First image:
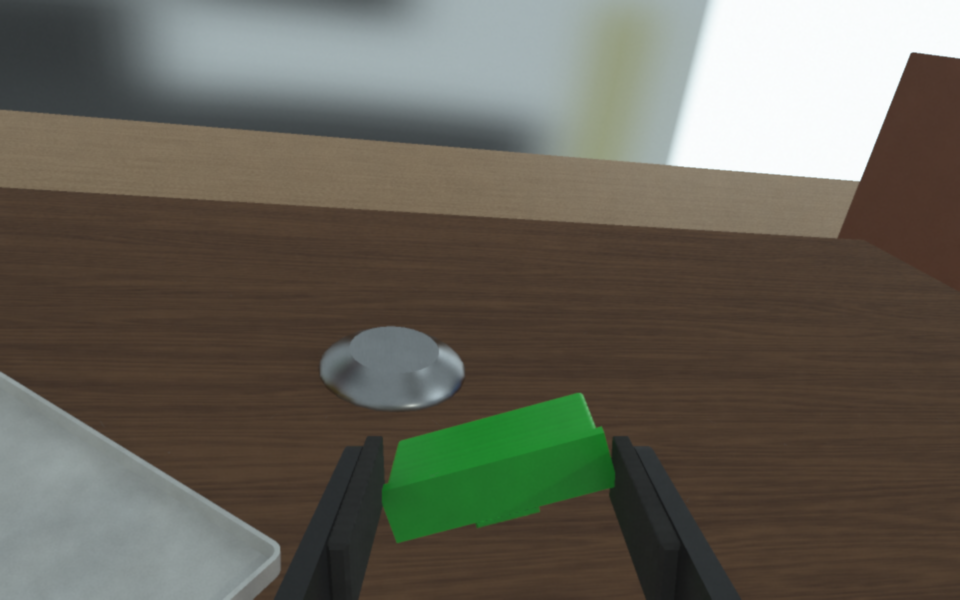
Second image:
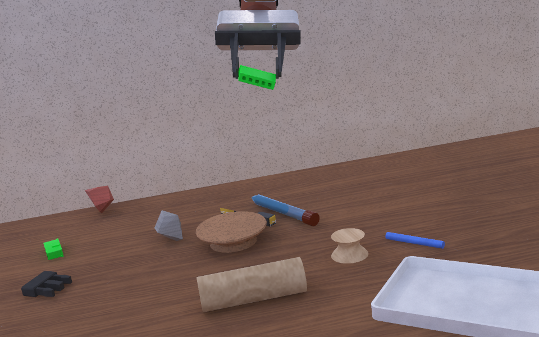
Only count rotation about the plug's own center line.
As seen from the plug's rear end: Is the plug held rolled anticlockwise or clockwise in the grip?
anticlockwise
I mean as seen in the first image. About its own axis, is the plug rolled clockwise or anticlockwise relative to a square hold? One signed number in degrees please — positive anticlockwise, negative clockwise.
16
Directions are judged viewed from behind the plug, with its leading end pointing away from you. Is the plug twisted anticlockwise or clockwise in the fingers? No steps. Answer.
anticlockwise
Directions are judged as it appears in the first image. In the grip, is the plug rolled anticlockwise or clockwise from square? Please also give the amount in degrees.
anticlockwise, 16°
